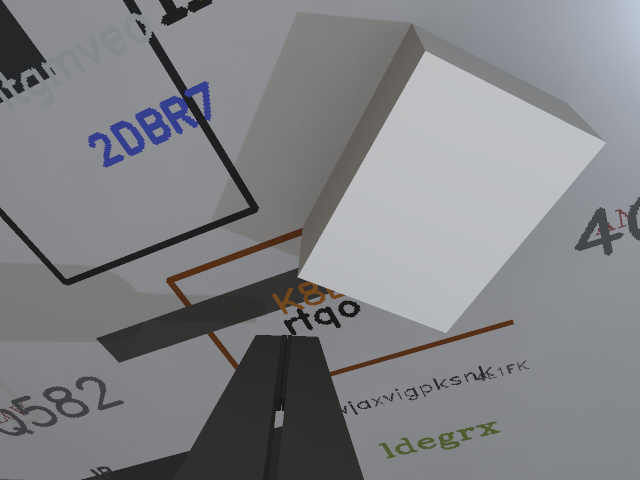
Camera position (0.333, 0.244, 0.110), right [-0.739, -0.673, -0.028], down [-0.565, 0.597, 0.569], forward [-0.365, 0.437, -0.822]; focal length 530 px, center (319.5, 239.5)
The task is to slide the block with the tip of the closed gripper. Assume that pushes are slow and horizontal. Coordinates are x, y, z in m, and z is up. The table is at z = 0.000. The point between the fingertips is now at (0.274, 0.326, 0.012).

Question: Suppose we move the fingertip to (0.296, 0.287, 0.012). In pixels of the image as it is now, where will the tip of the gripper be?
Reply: (330, 197)

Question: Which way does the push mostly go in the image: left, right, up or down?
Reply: up

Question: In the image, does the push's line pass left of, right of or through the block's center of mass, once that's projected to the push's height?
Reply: Left of it

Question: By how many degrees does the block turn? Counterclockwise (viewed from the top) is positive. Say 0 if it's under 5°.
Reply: -23
